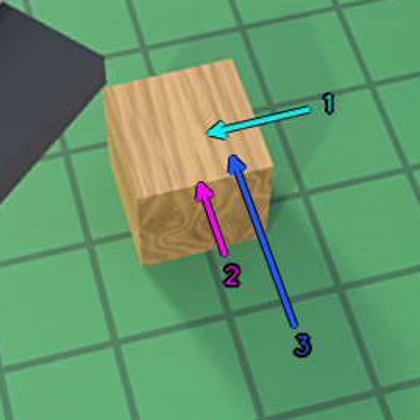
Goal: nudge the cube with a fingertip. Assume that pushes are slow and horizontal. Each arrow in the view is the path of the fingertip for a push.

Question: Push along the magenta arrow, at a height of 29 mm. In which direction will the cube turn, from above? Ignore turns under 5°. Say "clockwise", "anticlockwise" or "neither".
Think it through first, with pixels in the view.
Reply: The push goes from (224, 254) to (200, 185).
In the view, it goes mostly up.
The center of mass is at (186, 164). Projected to the push's height, it's at (186, 143).
The push's line passes through the center of mass.
Pushing up, through the center of mass, slides it with almost no turn.
Answer: neither
